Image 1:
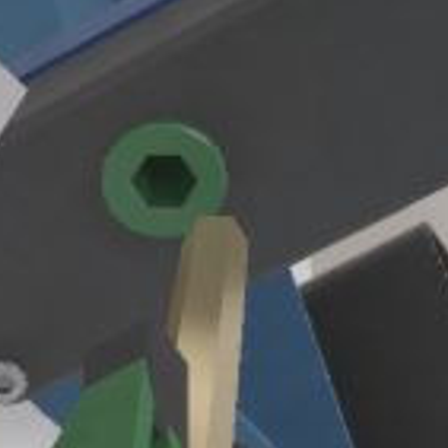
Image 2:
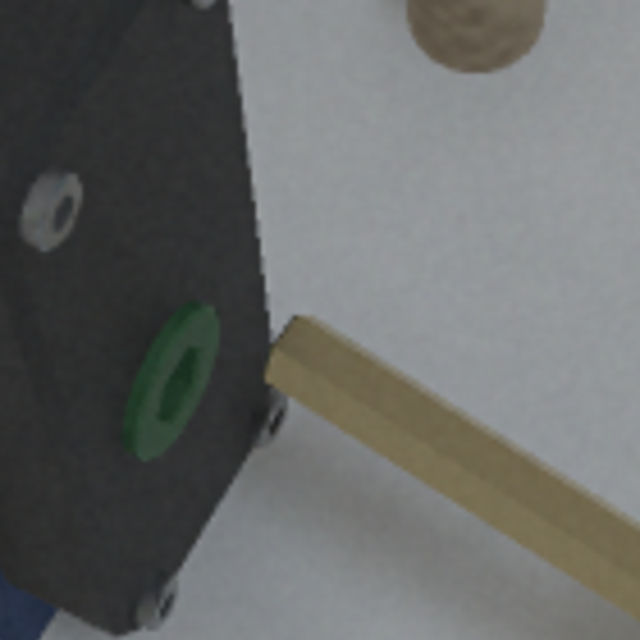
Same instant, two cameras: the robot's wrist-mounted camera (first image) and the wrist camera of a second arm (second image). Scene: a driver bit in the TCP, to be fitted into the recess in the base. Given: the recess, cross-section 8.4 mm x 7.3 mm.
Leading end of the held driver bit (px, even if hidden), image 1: [216, 240]
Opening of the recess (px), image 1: [163, 183]
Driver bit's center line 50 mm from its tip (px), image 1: [191, 426]
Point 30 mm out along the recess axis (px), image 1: [161, 296]
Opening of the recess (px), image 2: [180, 386]
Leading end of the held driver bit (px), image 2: [284, 345]
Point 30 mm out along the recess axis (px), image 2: [458, 521]
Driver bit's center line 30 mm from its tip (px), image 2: [548, 513]
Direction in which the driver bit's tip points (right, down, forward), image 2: [-0.82, -0.55, 0.16]
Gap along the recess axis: 7.8 mm
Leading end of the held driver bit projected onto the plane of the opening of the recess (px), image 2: [212, 310]
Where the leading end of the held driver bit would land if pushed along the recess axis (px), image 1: [214, 213]
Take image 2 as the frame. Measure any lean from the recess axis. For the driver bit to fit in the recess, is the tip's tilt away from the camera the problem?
Yes
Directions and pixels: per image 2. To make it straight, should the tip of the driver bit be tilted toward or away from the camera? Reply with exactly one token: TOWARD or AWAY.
TOWARD
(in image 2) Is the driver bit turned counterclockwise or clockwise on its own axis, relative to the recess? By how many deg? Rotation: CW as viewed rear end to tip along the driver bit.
Counterclockwise, 1.5 degrees
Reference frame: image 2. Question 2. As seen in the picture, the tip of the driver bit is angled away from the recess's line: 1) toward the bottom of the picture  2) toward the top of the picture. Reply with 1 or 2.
2
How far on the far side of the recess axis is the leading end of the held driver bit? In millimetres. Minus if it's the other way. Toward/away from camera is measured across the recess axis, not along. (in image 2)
-0.5
